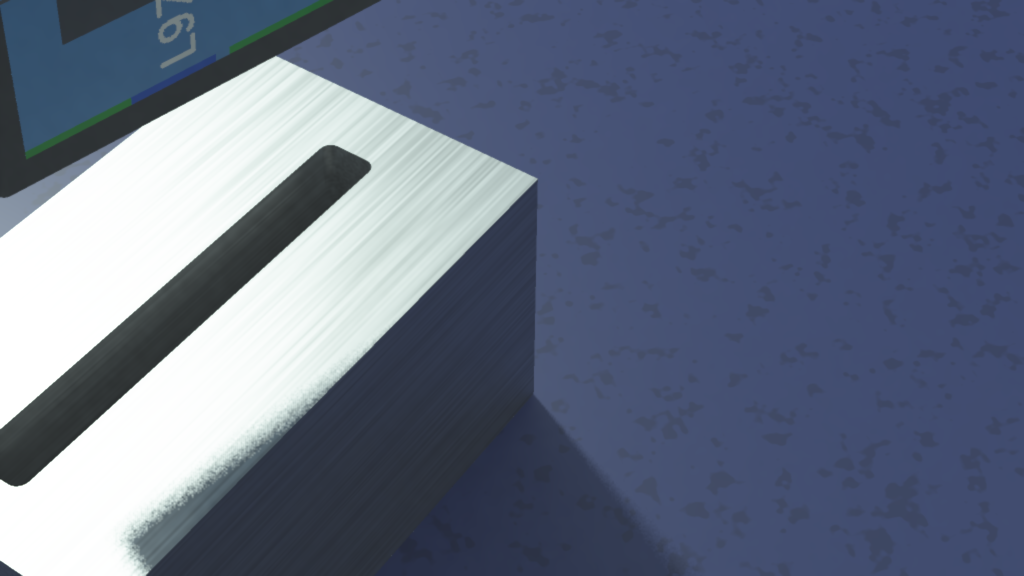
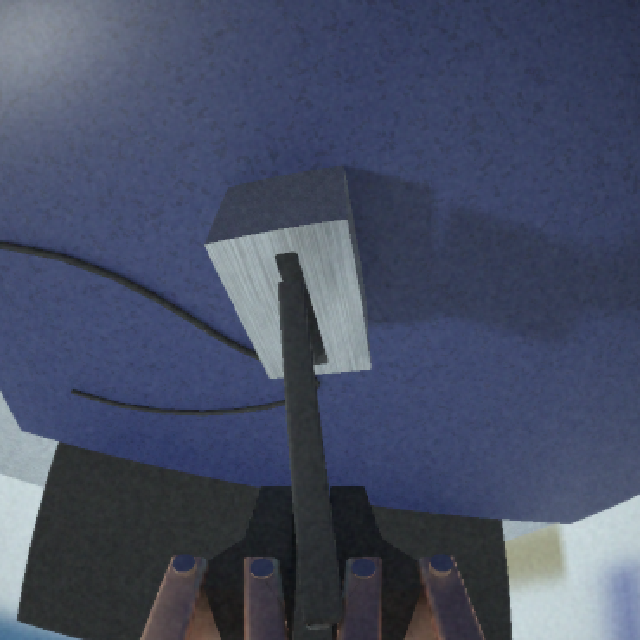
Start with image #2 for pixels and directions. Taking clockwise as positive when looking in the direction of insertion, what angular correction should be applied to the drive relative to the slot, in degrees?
-12°
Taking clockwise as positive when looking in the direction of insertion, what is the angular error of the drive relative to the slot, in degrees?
12°
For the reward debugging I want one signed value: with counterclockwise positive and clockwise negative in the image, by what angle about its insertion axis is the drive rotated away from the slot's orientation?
-12°
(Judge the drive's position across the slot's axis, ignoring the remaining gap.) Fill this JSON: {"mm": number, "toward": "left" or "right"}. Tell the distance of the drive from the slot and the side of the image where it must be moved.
{"mm": 3, "toward": "right"}
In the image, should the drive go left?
No
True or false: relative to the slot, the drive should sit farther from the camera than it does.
True
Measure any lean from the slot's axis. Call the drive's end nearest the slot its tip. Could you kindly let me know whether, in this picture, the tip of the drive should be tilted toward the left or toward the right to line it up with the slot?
The tip should be tilted toward the right.
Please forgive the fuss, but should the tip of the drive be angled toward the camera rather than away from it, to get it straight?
Yes
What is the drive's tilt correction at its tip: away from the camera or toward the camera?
The tip needs 2° toward the camera.
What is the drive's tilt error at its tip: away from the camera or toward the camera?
The tip is off by 2° away from the camera.
